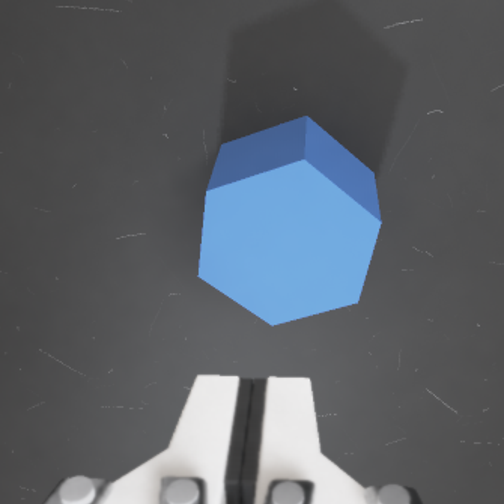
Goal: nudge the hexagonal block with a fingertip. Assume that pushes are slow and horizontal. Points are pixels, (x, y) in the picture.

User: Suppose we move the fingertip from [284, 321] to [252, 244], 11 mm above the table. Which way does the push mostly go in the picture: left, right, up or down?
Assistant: up

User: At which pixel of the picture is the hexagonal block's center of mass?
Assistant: [289, 223]

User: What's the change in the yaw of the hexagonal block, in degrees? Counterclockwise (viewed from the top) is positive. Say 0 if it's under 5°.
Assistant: -20
